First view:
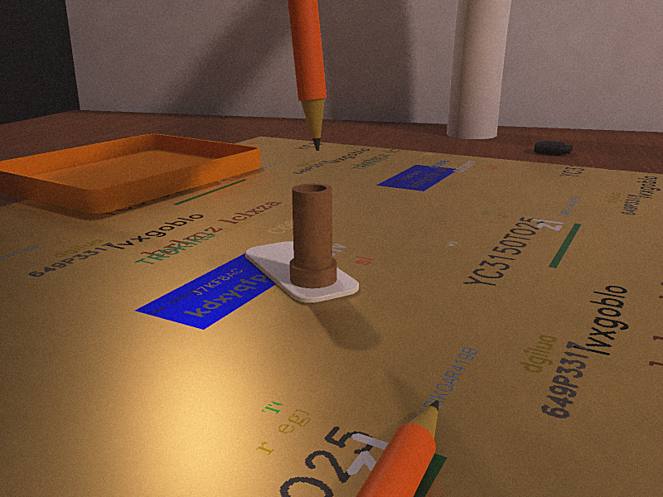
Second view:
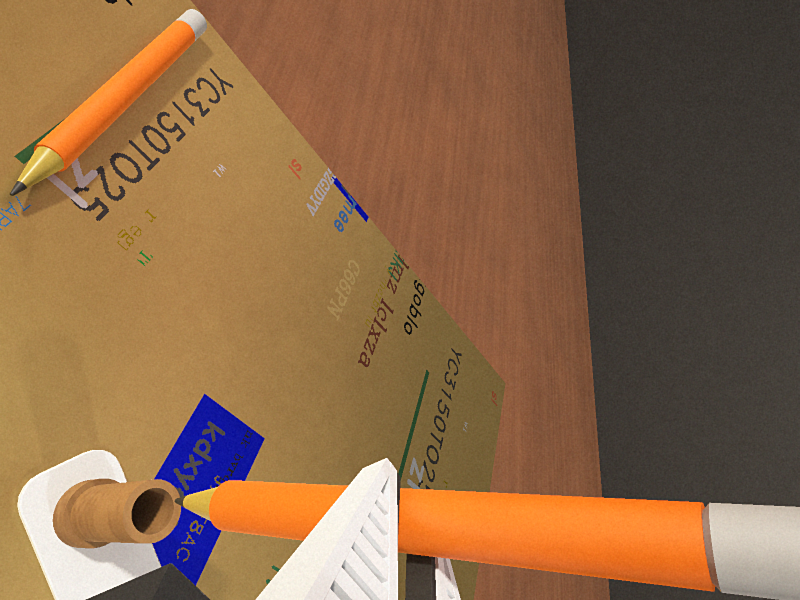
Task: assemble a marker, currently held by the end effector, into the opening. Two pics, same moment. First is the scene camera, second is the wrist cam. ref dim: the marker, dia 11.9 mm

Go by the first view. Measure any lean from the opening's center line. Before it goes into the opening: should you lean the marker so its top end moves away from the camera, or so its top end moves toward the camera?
toward

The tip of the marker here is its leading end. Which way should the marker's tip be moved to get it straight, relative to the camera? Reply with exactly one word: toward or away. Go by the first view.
away

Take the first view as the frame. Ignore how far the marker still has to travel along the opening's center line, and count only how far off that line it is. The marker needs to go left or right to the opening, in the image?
Left

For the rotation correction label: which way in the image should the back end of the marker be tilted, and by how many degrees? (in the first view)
Right, 5.0°

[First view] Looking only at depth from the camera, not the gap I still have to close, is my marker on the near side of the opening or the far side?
It's on the near side.

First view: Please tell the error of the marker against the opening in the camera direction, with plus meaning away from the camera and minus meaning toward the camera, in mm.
-2.6 mm
